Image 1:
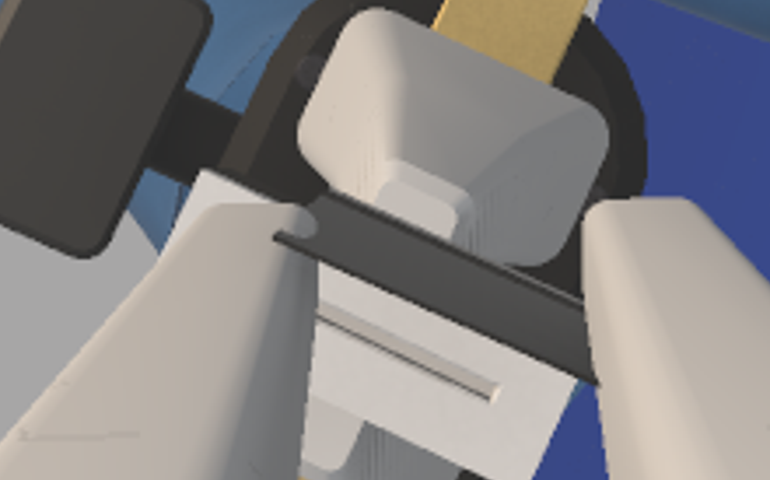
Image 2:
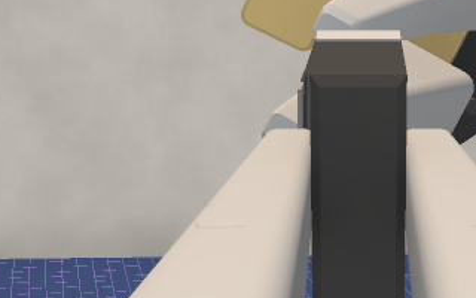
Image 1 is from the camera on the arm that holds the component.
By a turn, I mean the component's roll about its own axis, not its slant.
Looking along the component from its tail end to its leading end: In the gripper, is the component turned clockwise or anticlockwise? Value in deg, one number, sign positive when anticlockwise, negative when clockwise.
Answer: -25
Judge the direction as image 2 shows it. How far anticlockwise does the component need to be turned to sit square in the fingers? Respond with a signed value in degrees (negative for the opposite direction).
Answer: -25
